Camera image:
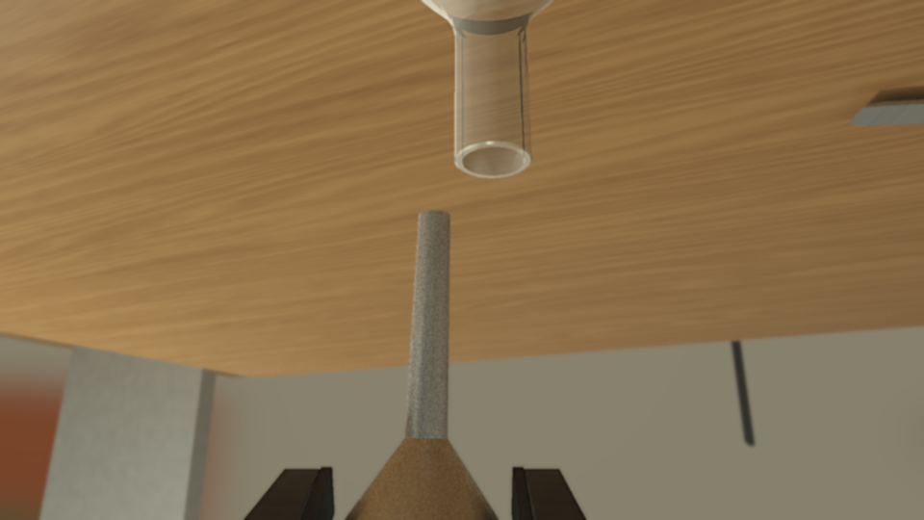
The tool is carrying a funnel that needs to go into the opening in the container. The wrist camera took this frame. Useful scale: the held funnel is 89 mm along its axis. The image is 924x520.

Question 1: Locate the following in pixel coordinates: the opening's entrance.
(493, 161)

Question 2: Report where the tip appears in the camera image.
(434, 215)

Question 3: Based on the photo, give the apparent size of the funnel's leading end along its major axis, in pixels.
32 px

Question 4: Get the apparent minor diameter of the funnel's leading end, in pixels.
10 px

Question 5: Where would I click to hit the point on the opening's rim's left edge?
(462, 162)

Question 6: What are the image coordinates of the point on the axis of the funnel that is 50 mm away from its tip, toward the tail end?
(425, 461)

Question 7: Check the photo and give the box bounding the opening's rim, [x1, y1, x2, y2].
[462, 146, 524, 175]

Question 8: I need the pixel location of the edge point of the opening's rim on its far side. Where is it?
(492, 175)

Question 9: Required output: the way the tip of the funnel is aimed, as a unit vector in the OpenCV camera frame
[0.03, -0.97, 0.25]

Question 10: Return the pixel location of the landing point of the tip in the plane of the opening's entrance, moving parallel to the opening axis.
(435, 164)

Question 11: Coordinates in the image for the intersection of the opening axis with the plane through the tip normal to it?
(494, 213)

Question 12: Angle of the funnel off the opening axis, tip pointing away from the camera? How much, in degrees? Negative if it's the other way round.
-4

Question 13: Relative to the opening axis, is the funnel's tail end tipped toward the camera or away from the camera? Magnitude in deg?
Away, 4 degrees

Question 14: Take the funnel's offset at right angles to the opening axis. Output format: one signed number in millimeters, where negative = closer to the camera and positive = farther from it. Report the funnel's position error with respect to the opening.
1

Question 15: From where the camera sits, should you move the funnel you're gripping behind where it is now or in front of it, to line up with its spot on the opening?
In front
